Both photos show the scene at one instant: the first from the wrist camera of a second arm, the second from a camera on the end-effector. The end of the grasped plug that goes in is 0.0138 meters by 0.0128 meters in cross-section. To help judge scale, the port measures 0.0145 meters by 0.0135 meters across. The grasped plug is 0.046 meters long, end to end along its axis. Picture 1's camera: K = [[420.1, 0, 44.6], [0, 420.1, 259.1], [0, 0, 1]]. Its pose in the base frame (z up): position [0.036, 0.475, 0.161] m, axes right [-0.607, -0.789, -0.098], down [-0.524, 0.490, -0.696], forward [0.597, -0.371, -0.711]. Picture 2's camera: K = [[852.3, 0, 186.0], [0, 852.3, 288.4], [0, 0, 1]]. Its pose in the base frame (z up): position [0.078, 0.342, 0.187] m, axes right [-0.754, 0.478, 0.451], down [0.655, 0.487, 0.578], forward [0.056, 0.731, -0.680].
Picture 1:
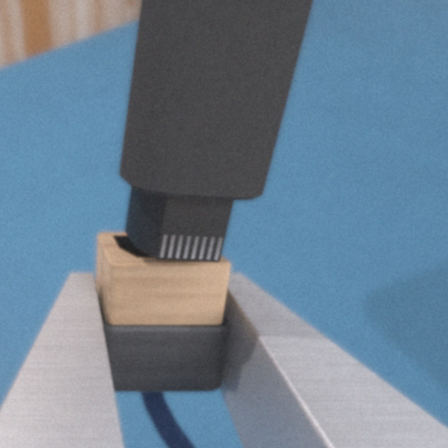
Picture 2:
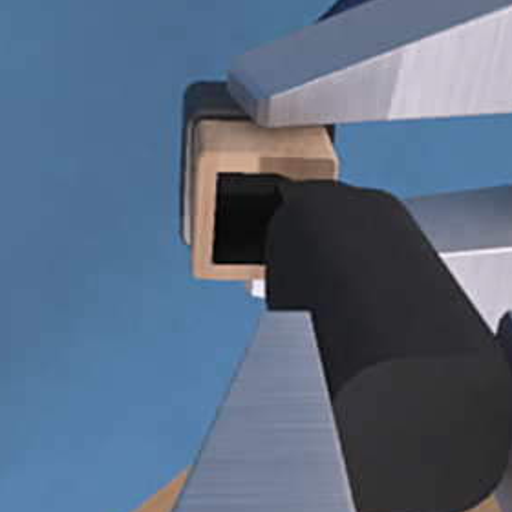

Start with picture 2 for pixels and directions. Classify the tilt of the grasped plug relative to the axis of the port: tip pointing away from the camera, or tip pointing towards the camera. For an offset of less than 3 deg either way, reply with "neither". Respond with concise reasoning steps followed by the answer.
If it were straight, the grasped plug would be seen about 30° from end-on
It's seen about 28° from end-on
Its back end leans 30 - 28 = 2° towards the camera, so its tip points away from the camera
Answer: neither
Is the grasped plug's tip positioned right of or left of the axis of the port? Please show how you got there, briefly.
Tip at [319, 225], port at [262, 220]
Gap along the axis ≈ 2.2 mm
Pushed straight in, it lands at [317, 218]
Its miss has a component of 54.0 px right
Scale that way ≈ 7.3 px/mm
Offset = 54.0 / 7.3 = 7.4 mm
Answer: Right
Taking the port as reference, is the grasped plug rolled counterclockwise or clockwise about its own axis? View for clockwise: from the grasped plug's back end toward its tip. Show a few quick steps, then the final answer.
Across its tip, its midline runs from [273, 227] to [366, 224]
Matched to the port, that would run from [273, 225] to [366, 226]
So it's rolled about 2° counterclockwise
Answer: Counterclockwise
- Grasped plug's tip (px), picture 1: [174, 246]
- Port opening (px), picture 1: [157, 245]
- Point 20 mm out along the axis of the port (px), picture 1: [168, 131]
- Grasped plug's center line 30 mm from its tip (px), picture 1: [213, 42]
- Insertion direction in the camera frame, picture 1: [0.00, 0.94, 0.33]
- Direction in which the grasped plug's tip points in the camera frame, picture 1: [-0.07, 0.93, 0.37]
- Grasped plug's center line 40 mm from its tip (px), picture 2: [402, 404]
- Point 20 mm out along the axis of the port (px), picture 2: [278, 301]
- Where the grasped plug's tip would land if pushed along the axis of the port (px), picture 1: [172, 259]
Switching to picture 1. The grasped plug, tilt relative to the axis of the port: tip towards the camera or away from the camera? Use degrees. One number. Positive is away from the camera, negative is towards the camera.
1
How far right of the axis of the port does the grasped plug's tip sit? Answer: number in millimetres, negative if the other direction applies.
2.8
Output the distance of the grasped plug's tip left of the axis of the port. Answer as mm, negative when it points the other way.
-2.8
